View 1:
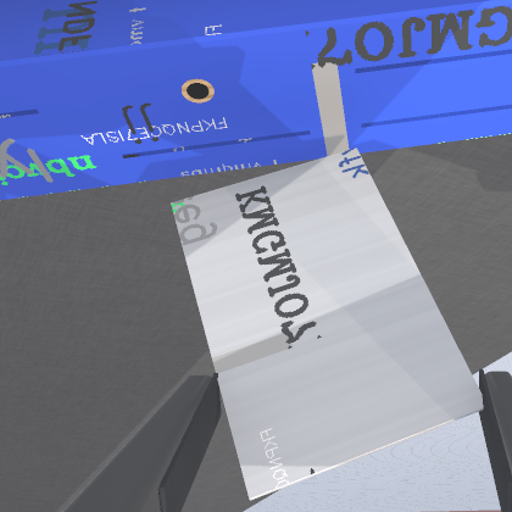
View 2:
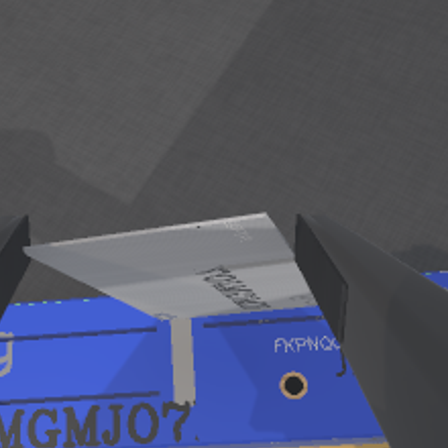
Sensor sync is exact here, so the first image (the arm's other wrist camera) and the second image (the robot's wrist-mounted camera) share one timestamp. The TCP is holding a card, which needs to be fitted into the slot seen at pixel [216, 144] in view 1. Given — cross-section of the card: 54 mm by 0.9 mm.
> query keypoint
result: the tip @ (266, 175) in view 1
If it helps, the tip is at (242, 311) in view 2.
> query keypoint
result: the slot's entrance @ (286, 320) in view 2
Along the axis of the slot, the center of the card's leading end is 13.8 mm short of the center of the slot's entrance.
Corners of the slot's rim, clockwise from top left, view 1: (123, 154), (307, 130), (308, 134), (125, 158)
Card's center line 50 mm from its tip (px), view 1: (320, 316)
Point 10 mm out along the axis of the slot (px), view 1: (216, 170)
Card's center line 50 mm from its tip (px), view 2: (191, 274)
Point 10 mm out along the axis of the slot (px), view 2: (288, 312)
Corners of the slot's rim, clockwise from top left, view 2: (204, 323), (370, 311), (371, 316), (205, 328)
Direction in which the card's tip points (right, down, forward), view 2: [0.37, 0.27, 0.89]
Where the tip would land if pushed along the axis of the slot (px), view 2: (243, 321)
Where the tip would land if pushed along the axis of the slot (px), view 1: (264, 139)
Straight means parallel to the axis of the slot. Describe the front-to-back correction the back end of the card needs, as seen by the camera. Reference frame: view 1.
Leaning away from the camera
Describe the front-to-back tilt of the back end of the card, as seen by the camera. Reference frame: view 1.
Leaning toward the camera
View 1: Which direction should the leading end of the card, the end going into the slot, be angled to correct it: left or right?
right
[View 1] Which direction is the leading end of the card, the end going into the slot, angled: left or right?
left
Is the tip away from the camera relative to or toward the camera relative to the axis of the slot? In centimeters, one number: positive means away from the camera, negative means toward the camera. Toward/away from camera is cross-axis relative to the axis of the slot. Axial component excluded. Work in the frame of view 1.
-0.23
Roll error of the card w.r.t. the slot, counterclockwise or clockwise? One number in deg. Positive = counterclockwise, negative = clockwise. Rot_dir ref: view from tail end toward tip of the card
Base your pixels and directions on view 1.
-2
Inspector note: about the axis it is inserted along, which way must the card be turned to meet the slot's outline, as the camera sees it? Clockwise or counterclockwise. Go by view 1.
counterclockwise
